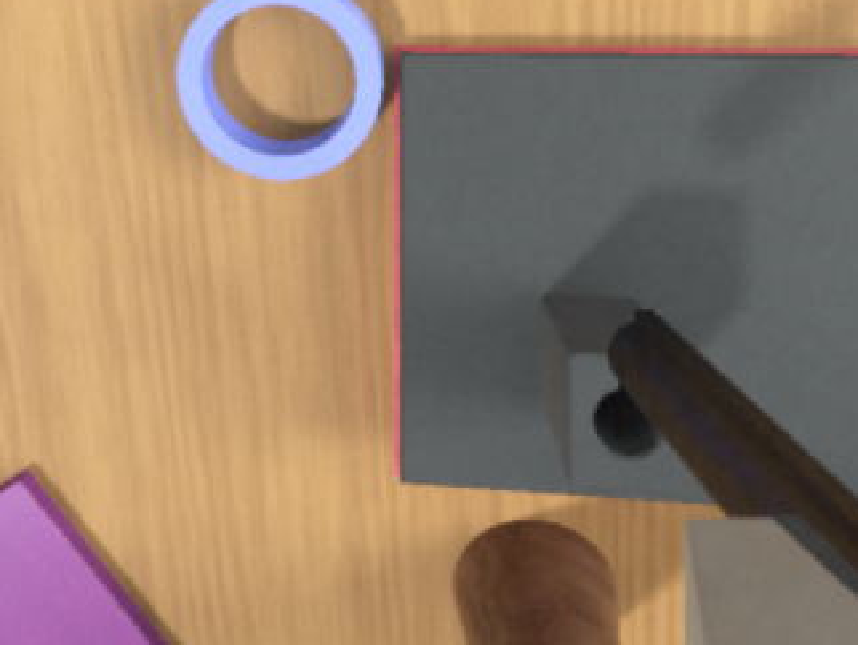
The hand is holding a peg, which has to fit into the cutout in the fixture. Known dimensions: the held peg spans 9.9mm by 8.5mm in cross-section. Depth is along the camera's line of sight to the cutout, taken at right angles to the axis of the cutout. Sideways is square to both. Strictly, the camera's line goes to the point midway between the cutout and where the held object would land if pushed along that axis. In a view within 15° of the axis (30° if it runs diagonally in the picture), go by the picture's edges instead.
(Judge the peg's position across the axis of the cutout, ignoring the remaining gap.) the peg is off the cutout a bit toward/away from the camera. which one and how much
toward, 10.2 mm
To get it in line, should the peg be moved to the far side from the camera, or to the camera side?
To the far side from the camera, 10.2 mm.
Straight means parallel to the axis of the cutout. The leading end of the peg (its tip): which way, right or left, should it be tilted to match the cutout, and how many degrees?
Right, 4°
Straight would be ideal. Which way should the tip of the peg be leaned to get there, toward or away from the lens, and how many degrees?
Away from the lens, 3°
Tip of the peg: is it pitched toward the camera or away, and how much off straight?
Toward, 3°
